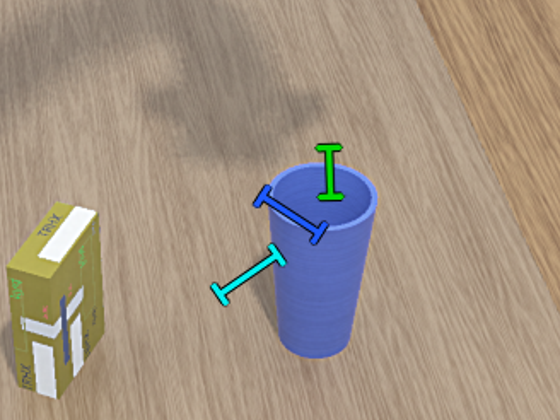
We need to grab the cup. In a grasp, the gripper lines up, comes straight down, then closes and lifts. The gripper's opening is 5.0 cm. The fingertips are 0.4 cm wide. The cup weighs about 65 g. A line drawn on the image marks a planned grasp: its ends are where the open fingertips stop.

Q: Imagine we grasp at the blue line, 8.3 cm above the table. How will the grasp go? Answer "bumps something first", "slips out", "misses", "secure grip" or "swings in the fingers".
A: secure grip
